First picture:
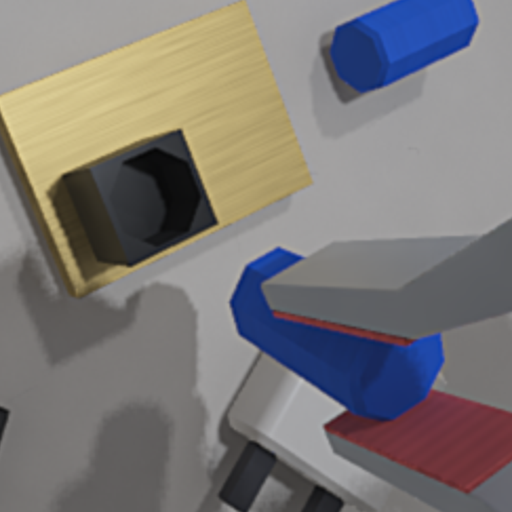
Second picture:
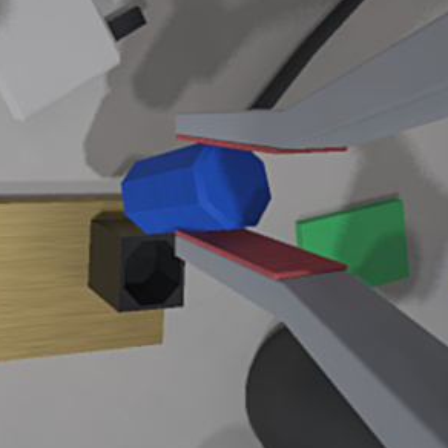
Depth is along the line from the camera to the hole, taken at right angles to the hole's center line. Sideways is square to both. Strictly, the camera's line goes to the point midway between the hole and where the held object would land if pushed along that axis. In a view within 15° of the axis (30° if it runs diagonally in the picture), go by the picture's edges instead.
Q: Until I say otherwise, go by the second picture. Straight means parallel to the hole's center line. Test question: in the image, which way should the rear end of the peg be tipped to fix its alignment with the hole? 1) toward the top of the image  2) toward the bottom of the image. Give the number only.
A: 2
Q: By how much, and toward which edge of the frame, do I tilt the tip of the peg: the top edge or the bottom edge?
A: 15° toward the top edge
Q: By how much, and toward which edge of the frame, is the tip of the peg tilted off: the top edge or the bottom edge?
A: 15° toward the bottom edge
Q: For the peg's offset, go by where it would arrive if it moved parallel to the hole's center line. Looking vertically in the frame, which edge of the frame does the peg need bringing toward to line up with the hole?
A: The bottom edge
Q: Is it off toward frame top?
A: Yes
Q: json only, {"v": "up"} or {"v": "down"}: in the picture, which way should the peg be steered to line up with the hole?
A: {"v": "down"}
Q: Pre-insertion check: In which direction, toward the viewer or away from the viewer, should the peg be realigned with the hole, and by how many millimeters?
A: Away from the viewer, 17.8 mm
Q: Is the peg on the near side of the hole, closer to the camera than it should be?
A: Yes
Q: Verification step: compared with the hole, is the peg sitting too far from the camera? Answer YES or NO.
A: NO
